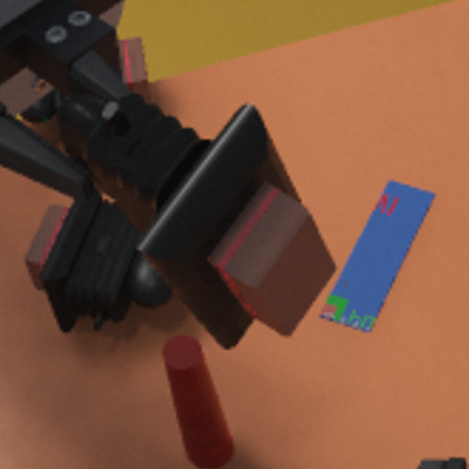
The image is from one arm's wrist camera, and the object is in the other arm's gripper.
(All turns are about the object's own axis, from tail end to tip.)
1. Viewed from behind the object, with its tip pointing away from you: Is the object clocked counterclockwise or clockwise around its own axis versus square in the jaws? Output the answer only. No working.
clockwise
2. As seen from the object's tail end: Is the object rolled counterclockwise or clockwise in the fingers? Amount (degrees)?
clockwise, 21°
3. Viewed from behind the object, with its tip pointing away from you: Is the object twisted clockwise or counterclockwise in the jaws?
clockwise
